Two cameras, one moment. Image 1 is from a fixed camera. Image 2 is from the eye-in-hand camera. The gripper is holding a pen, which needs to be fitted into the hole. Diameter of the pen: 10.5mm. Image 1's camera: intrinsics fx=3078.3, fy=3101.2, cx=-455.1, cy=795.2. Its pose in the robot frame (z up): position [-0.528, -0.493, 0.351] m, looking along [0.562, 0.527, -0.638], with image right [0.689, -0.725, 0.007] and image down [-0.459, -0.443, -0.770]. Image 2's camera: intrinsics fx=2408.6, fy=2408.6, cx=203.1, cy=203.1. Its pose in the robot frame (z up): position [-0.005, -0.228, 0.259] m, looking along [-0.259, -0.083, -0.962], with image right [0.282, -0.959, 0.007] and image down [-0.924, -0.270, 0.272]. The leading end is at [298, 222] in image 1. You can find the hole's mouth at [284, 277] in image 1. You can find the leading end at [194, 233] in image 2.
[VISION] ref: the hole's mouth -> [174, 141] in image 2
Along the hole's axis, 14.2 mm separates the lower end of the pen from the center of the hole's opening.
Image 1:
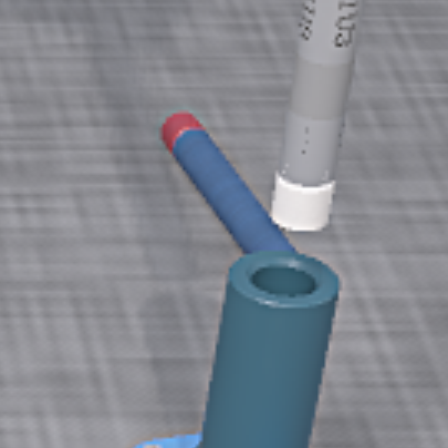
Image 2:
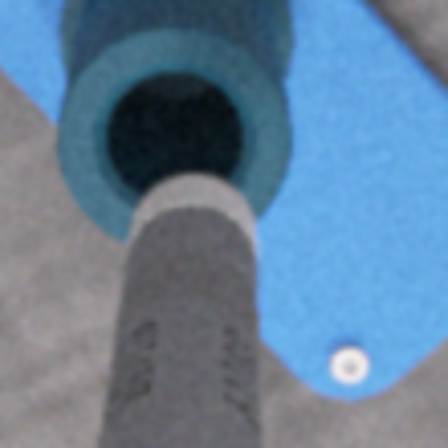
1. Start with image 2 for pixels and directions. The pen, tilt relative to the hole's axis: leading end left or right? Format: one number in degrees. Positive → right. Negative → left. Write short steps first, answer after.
Leading end at [194, 233]
30 mm back along its center line: [186, 351]
If it were straight, that would be at [195, 352]
The difference has a component of 8.5 px left
At about 14.05 px/mm, that's 8.5 / 14.05 = 0.6 mm
Its rear end leans asin(0.6 / 30) = 1° that way, so its leading end points right
So: +1
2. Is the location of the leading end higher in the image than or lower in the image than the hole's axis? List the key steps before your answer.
Leading end at [194, 233], hole at [174, 141]
Gap along the axis ≈ 14.2 mm
Pushed straight in, it lands at [193, 187]
Its miss has a component of 46.2 px down in the image
Scale that way ≈ 10.91 px/mm
Offset = 46.2 / 10.91 = 4.2 mm
So: lower
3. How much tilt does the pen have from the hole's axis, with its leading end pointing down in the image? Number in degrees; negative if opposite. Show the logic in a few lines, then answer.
Leading end at [194, 233]
30 mm back along its center line: [186, 351]
If it were straight, that would be at [195, 352]
The difference has a component of 1.7 px up in the image
At about 13.28 px/mm, that's 1.7 / 13.28 = 0.1 mm
Its rear end leans asin(0.1 / 30) = 0° that way
So: 0
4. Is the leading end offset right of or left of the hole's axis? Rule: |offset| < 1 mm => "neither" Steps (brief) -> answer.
Leading end at [194, 233], hole at [174, 141]
Gap along the axis ≈ 14.2 mm
Pushed straight in, it lands at [193, 187]
Its miss has a component of 18.7 px right
Scale that way ≈ 11.29 px/mm
Offset = 18.7 / 11.29 = 1.7 mm
So: right
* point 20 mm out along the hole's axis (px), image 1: [301, 182]
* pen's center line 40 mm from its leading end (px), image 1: [331, 20]
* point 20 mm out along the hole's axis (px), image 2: [173, 203]
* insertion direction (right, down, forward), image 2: [-0.01, -0.27, 0.96]
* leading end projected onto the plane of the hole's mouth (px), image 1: [286, 289]
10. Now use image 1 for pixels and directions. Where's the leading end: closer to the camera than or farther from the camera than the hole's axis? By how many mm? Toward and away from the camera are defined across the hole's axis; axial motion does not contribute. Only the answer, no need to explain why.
closer, 4.5 mm
